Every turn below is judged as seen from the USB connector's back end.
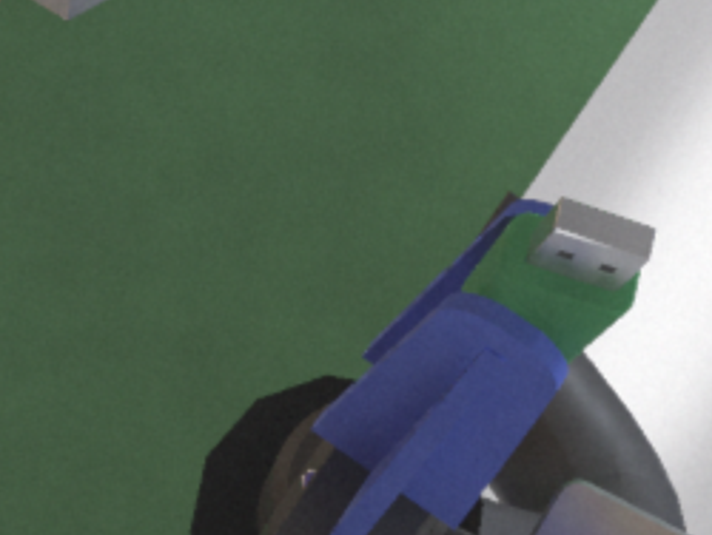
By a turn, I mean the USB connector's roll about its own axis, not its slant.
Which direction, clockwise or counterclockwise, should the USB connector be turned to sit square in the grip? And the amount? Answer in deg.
counterclockwise, 18 degrees

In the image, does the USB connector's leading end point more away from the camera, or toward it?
toward
